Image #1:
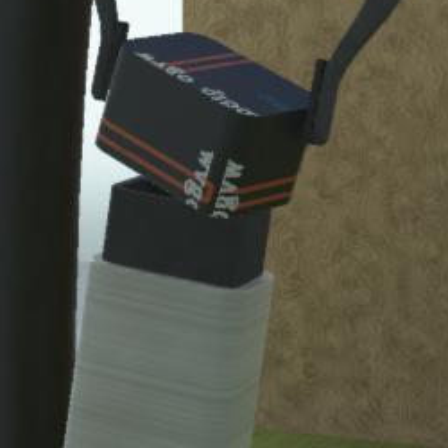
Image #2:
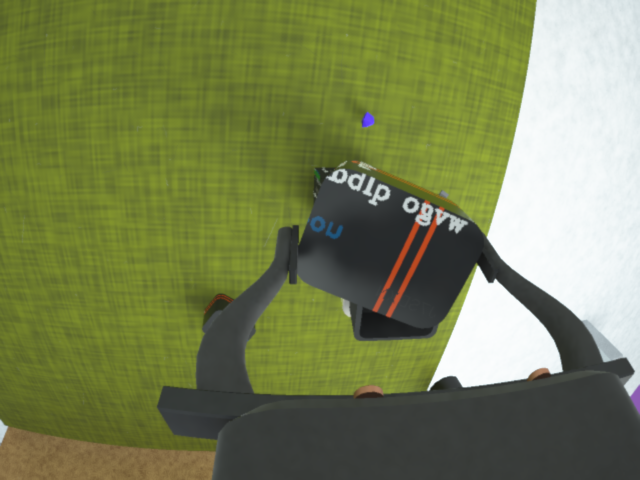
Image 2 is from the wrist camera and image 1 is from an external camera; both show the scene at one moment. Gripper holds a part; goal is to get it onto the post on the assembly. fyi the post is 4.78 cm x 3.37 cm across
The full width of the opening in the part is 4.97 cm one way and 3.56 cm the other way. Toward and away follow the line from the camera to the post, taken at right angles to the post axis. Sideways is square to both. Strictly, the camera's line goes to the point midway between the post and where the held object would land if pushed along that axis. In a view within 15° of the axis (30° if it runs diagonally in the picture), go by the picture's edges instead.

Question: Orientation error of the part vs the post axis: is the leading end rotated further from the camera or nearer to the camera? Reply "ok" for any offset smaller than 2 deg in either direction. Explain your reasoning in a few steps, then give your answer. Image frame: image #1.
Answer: If it were straight, the part would be seen about 80° from end-on
It's seen about 68° from end-on
Its rear end leans 80 - 68 = 12° nearer to the camera, so its leading end points further from the camera
=> further
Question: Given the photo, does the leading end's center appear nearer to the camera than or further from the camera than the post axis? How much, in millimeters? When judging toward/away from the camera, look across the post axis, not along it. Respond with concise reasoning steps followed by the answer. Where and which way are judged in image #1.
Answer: Image #1: leading end at (191, 171), post at (192, 193)
Image #2: leading end at (386, 226), post at (399, 316)
Let g be the gap along the axis, d the offset away from image #1's camera, and s the offset to the right in image #1
s ≈ -1.2 mm
In image #1 it looks 6.4 mm out along the axis: 0.98 g + 0.18 d = 6.4
In image #2 it looks -34.9 mm out along the axis: 0.67 g + 0.74 d - 0.07 s = -34.9
Solving: g = 18.2 mm, d = -63.8 mm
=> 63.8 mm nearer
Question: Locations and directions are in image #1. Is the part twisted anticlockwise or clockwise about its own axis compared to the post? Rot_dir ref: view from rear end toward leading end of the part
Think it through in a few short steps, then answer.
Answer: Across its leading end, its midline runs from (127, 132) to (260, 212)
Matched to the post, that would run from (111, 137) to (274, 205)
So it's rolled about 18° clockwise
=> clockwise
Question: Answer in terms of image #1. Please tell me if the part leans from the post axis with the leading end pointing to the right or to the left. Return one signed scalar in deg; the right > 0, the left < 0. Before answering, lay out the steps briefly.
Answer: Leading end at (191, 171)
30 mm back along its center line: (218, 79)
If it were straight, that would be at (205, 72)
The difference has a component of 13.9 px to the right
At about 3.38 px/mm, that's 13.9 / 3.38 = 4.1 mm
Its rear end leans asin(4.1 / 30) = 8° that way, so its leading end points to the left
=> -8
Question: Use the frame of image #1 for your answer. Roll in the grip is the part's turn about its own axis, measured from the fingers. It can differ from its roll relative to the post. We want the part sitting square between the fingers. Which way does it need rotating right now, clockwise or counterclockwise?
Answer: It needs rotating counterclockwise, by 19°.
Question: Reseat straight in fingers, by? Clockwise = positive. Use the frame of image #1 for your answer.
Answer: -19°
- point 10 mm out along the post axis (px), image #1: (196, 163)
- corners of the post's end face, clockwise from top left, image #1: (107, 186), (144, 173), (276, 200), (245, 214)
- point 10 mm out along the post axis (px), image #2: (404, 329)
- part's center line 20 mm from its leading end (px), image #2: (387, 242)
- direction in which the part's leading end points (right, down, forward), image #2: [0.15, -0.30, 0.94]
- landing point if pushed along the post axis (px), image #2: (377, 209)
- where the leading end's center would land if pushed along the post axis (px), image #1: (183, 231)
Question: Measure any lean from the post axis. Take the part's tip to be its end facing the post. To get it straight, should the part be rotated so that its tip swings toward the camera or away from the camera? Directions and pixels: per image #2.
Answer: Toward the camera
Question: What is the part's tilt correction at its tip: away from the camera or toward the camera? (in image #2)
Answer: The tip needs 13° toward the camera.
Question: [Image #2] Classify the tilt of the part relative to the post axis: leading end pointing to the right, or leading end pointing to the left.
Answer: right
